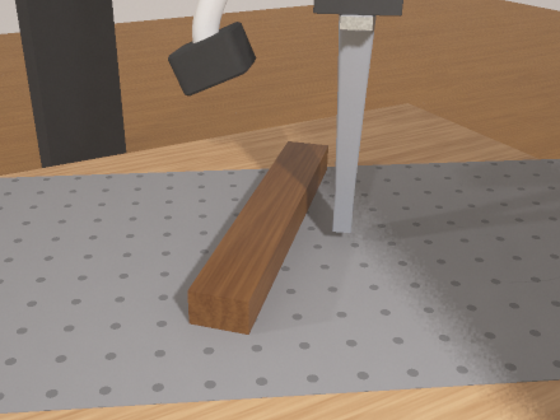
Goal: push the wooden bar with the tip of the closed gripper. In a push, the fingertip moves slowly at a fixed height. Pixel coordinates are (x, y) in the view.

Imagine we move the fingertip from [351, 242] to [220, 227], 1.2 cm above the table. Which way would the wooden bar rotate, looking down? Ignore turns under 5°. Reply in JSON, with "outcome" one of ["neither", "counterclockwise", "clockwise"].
{"outcome": "clockwise"}

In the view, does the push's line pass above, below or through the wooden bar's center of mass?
Below it
